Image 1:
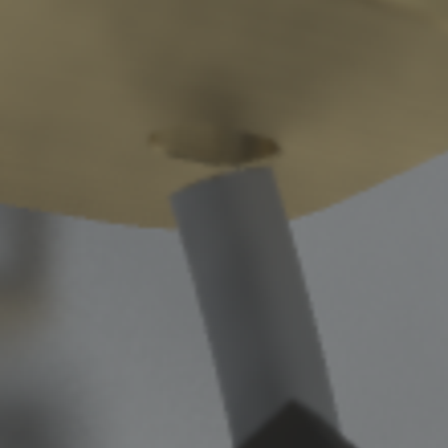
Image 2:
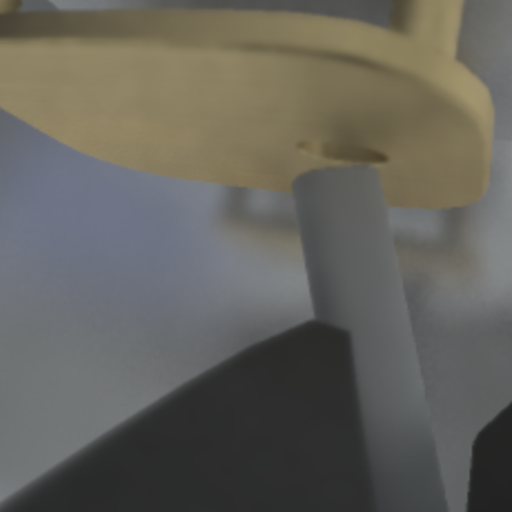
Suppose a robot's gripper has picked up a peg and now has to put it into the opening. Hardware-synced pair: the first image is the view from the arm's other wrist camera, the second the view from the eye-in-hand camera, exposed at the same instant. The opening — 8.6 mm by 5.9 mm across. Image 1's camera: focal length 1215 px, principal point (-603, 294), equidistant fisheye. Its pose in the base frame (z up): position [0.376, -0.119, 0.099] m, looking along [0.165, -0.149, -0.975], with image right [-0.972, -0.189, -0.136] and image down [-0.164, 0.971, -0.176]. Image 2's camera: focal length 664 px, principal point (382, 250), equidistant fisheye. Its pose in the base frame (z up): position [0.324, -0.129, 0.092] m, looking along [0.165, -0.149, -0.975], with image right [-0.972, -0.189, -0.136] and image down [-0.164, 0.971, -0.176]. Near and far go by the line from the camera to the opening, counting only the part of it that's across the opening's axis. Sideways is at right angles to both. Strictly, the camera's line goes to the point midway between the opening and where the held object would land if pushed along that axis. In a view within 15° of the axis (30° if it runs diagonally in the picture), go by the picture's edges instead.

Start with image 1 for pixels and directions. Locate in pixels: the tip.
(220, 181)
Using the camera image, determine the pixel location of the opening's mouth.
(215, 147)
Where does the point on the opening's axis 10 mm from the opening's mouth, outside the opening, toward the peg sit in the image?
(213, 309)
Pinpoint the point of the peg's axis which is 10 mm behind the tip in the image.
(266, 345)
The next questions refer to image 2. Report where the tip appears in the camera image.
(335, 176)
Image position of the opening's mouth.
(343, 154)
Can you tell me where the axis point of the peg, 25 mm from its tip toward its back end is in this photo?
(389, 453)
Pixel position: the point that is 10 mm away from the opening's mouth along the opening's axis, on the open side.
(323, 259)
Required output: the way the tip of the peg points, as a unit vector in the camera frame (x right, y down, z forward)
[-0.20, -0.96, 0.20]
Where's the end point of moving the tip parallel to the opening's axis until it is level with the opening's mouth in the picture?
(339, 151)
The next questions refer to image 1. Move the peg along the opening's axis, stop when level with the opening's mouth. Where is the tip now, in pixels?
(220, 142)
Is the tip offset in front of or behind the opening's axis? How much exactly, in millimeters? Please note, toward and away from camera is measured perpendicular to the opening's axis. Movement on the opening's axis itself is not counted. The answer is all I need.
In front, 0.8 mm
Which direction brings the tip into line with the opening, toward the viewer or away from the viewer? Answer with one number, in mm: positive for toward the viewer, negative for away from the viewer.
-0.8
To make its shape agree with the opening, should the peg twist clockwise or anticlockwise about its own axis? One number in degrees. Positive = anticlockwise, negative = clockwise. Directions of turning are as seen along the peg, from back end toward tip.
27
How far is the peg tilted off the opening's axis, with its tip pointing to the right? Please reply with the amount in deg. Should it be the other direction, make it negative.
-18
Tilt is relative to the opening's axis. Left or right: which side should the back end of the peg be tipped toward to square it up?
Left
